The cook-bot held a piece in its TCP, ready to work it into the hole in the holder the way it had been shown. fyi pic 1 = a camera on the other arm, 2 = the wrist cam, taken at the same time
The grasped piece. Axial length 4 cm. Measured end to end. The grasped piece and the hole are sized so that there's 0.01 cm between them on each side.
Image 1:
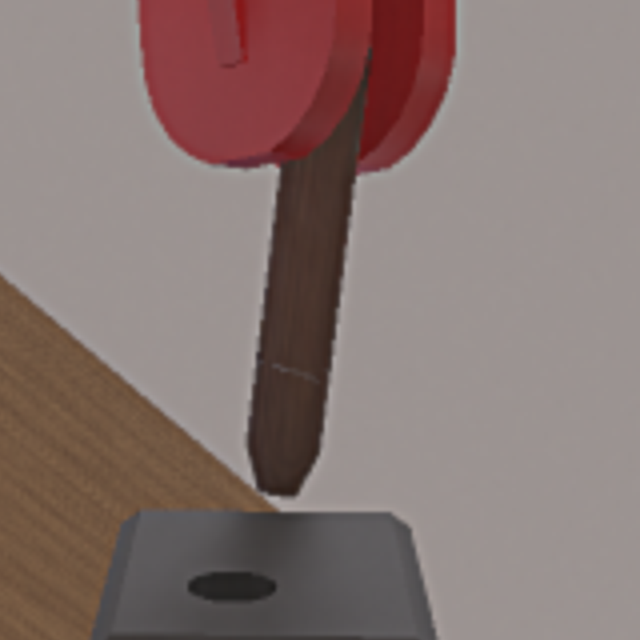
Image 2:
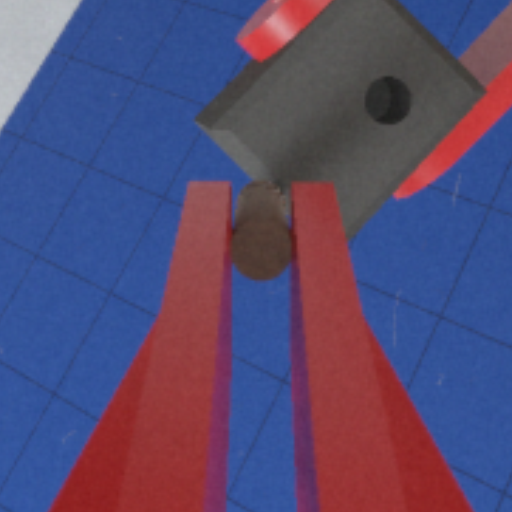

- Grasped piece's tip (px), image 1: (277, 493)
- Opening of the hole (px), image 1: (232, 586)
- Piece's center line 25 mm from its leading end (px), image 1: (312, 211)
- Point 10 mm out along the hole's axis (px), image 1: (233, 459)
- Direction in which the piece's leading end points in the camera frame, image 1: [-0.12, 0.99, 0.10]
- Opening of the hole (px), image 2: (388, 100)
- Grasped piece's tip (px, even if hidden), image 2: (261, 200)
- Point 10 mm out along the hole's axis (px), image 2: (408, 104)
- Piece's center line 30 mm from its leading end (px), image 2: (261, 235)
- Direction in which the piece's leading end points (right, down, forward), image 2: [0.03, 0.07, 1.00]
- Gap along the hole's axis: 0.4 mm
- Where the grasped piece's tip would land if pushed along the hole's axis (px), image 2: (260, 200)
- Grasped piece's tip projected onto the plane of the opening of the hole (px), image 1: (277, 497)
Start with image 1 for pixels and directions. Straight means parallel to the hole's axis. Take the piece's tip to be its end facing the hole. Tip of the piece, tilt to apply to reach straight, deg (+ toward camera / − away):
-7°
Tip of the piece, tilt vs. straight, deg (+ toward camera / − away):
7°
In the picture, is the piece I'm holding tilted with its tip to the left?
Yes
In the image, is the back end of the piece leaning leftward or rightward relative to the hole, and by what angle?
Rightward, 6°
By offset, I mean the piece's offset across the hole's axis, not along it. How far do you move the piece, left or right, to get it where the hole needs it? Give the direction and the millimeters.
3.6 mm left
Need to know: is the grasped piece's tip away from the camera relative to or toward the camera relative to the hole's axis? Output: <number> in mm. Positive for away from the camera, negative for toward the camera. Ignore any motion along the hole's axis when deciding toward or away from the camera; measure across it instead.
22.6
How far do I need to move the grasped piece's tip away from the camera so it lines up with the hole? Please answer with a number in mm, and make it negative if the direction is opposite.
-22.6
